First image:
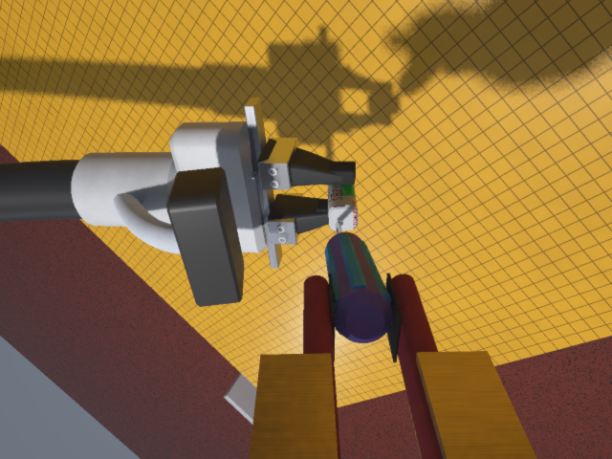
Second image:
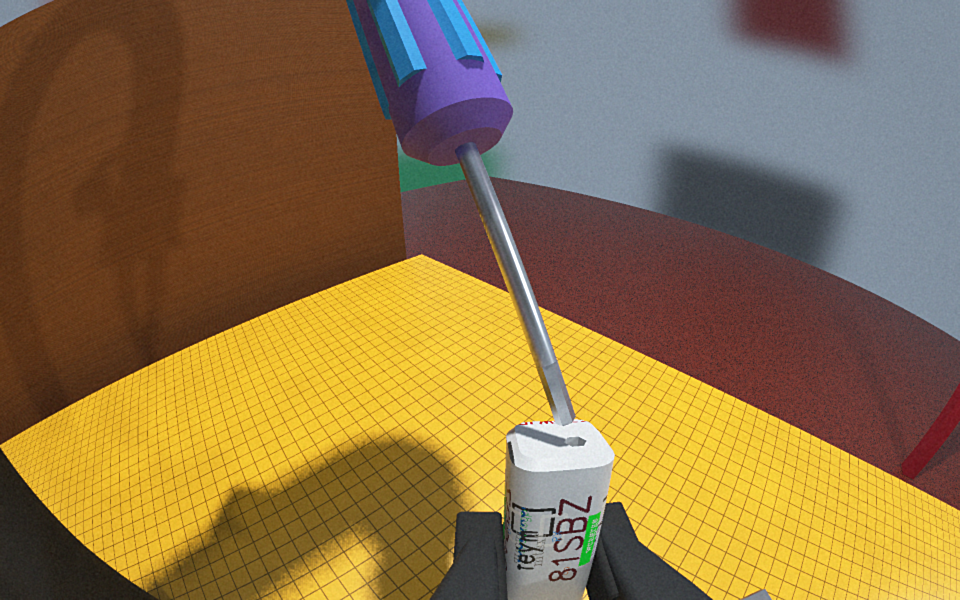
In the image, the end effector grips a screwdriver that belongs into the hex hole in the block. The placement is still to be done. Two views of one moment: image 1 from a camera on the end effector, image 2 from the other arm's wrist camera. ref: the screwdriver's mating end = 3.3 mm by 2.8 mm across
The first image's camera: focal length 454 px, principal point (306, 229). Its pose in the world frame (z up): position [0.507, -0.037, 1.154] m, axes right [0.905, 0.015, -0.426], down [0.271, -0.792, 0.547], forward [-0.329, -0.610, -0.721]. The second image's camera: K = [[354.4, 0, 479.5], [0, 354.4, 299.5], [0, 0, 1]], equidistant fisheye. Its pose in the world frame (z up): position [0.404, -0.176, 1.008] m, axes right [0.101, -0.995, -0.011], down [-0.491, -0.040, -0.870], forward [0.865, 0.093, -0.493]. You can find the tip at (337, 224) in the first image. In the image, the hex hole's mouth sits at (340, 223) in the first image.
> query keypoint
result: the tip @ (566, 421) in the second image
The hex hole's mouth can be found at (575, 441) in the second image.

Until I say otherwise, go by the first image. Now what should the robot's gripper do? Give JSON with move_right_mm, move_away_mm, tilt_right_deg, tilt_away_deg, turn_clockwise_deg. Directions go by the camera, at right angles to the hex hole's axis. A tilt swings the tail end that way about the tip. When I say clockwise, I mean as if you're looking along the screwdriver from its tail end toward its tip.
{"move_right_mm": 1.4, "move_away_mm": 2.3, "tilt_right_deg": -3, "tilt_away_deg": 20, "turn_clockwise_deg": -4}
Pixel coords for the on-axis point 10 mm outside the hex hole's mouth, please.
(340, 233)
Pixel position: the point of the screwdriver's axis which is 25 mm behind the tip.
(341, 237)
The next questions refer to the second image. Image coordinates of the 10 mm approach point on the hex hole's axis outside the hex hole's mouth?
(580, 384)
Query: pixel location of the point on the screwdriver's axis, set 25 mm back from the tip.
(511, 265)
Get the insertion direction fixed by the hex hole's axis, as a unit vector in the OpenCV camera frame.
[0.00, 1.00, 0.09]
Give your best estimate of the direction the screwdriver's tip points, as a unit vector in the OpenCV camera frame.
[0.35, 0.94, 0.04]
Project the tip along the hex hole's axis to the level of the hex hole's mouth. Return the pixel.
(564, 446)
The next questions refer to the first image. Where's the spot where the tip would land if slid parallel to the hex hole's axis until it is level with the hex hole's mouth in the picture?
(337, 220)
